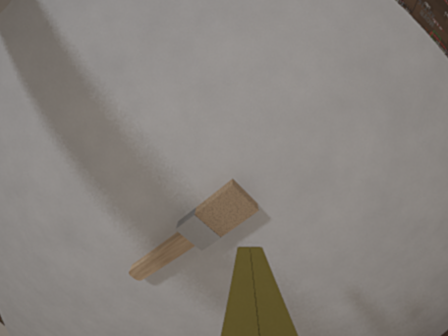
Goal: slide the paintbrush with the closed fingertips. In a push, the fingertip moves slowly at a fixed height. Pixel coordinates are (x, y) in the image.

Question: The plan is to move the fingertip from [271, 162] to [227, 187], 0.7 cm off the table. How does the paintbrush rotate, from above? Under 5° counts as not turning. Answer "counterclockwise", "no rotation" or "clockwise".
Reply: no rotation
